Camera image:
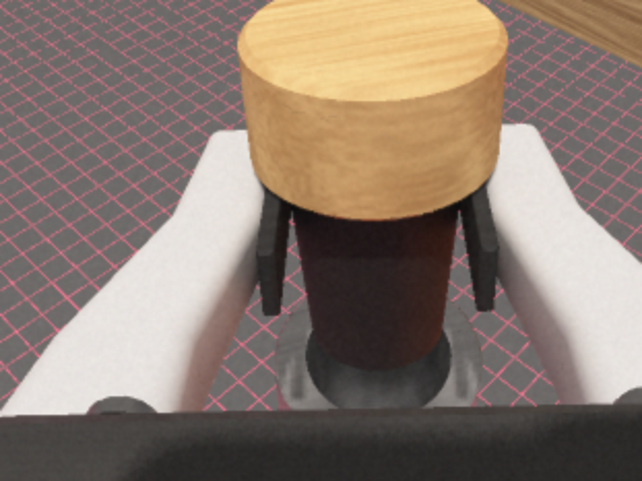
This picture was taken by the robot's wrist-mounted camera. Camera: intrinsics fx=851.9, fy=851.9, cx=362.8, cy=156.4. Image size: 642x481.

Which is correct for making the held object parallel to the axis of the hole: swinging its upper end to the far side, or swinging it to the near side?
near side
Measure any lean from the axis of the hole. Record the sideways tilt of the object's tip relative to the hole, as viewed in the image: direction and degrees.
Right, 2°
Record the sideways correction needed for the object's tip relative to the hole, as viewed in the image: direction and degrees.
Left, 2°
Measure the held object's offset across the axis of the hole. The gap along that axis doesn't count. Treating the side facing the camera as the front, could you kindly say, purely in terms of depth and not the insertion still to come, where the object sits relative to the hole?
In front of it
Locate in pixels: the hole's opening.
(378, 353)
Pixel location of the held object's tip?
(377, 321)
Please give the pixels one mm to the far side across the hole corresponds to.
5.5
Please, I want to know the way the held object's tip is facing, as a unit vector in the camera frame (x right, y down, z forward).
[0.02, 0.83, 0.55]
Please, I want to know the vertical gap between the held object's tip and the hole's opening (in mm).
10.5 mm
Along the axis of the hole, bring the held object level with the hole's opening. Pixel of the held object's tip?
(375, 362)
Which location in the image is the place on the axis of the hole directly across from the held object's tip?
(380, 311)
